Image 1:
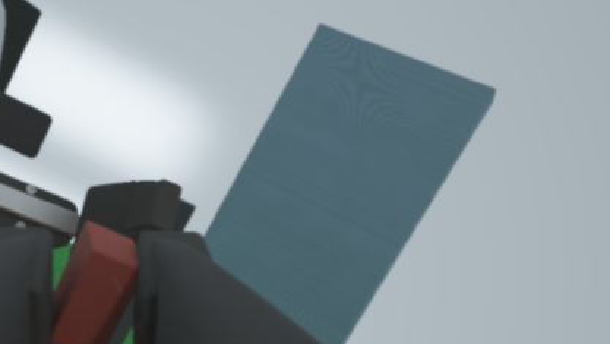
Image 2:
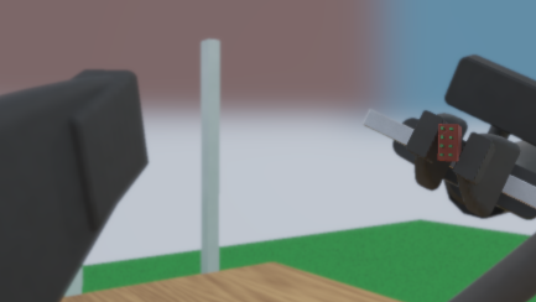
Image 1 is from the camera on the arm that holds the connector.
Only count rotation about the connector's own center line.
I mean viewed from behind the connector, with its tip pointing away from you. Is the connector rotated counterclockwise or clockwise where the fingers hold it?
clockwise
